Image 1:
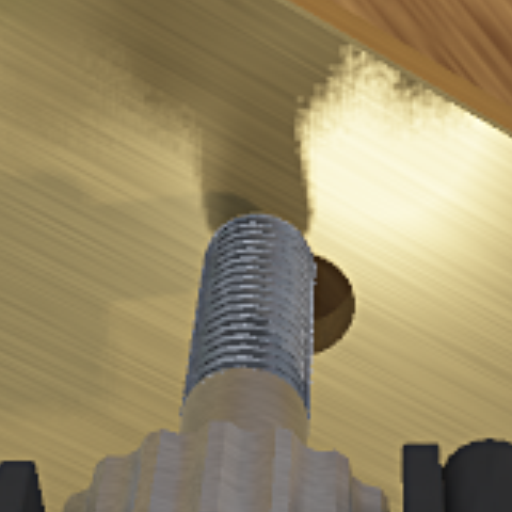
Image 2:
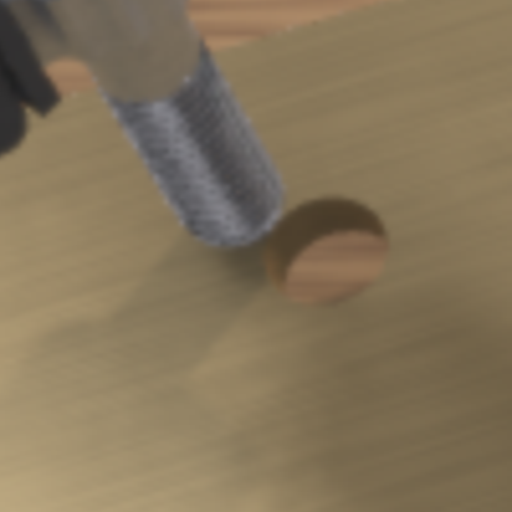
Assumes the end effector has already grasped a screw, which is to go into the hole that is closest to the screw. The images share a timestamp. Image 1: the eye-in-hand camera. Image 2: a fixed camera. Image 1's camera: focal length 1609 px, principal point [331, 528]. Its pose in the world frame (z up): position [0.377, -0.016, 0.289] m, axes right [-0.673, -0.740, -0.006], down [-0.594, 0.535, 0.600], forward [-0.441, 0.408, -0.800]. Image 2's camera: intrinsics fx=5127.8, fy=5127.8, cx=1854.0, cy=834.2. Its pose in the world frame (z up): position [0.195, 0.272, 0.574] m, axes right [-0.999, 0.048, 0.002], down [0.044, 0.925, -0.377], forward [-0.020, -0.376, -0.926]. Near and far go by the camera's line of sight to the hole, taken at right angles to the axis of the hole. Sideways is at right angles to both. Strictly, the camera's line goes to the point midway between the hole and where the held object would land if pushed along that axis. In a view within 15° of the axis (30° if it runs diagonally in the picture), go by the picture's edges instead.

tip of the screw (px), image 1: [259, 261]
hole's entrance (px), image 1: [295, 305]
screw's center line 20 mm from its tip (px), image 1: [248, 378]
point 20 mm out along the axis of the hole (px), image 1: [289, 420]
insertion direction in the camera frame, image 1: [0.01, -0.60, 0.80]
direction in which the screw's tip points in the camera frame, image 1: [0.01, -0.60, 0.80]
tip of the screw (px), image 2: [232, 202]
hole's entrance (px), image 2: [326, 251]
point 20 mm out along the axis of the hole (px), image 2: [264, 142]
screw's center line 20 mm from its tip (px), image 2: [166, 91]
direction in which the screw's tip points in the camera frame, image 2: [0.00, 0.38, 0.93]
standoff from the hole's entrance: 5 mm
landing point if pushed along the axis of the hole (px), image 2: [248, 229]
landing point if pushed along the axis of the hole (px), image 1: [261, 235]
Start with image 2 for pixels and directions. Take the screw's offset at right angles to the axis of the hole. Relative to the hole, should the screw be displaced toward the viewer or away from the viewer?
Toward the viewer
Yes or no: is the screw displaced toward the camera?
No
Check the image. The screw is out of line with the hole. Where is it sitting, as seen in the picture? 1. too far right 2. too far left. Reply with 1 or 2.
2
